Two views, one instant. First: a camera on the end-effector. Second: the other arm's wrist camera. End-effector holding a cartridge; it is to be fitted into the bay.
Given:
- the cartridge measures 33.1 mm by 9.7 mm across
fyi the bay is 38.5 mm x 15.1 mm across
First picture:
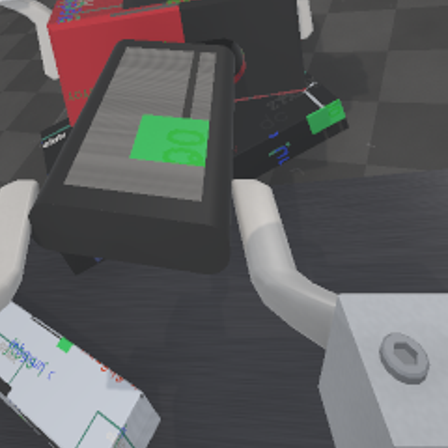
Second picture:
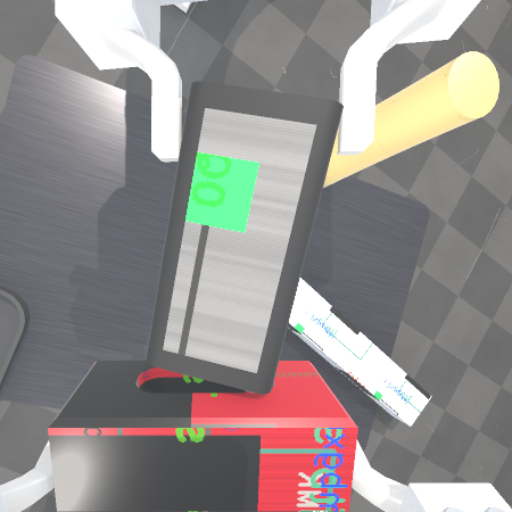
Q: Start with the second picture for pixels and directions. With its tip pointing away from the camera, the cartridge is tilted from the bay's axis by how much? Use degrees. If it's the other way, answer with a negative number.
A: 0

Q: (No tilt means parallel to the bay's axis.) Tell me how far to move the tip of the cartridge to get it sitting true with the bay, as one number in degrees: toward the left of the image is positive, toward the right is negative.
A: -11°

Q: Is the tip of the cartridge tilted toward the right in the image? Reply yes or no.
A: no

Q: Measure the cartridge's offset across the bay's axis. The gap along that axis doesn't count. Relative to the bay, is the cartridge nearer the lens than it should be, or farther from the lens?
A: Nearer

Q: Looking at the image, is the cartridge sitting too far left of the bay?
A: No

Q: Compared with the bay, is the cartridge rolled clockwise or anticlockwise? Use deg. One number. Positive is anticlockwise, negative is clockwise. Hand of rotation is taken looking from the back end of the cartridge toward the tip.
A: -10

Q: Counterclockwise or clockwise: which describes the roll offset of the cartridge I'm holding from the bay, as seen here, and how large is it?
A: Clockwise, 10°.
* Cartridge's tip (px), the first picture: (172, 58)
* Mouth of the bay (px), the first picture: (177, 70)
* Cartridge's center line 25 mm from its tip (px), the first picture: (160, 106)
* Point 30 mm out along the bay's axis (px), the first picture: (187, 126)
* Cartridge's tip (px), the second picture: (208, 371)
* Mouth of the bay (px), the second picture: (205, 379)
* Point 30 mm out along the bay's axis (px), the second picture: (205, 274)
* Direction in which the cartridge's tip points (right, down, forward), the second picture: [-0.19, 0.96, 0.21]
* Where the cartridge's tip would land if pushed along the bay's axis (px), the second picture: (207, 391)
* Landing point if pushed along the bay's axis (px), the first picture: (171, 50)
